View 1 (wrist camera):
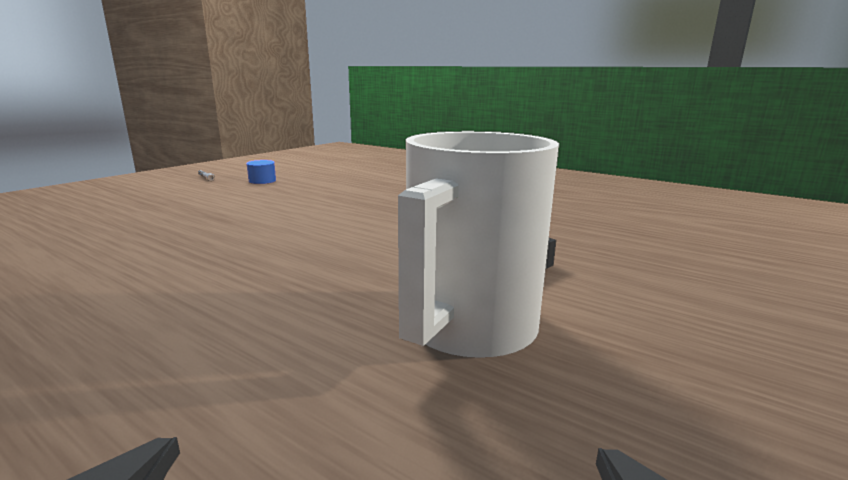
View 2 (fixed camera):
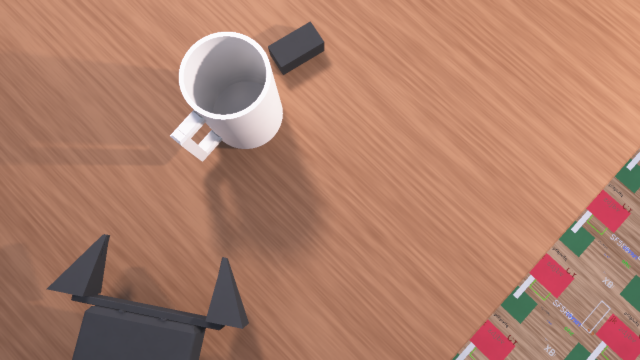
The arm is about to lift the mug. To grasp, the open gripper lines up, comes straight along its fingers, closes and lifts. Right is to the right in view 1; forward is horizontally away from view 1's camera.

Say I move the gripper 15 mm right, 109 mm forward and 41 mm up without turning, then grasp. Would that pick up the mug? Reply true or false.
true

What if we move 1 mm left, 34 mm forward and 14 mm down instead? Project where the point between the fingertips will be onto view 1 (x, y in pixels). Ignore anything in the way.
(393, 404)

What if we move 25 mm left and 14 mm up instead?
(275, 400)
